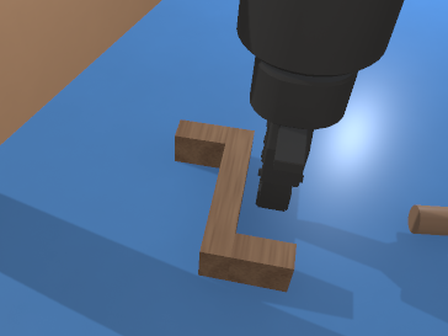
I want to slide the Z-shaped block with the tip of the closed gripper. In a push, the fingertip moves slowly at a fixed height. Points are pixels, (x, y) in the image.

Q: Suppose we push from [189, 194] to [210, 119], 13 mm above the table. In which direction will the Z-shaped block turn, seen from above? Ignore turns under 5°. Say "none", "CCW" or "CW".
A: CW

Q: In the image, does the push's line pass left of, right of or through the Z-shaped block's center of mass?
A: Left of it

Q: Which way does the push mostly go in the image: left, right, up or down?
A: up
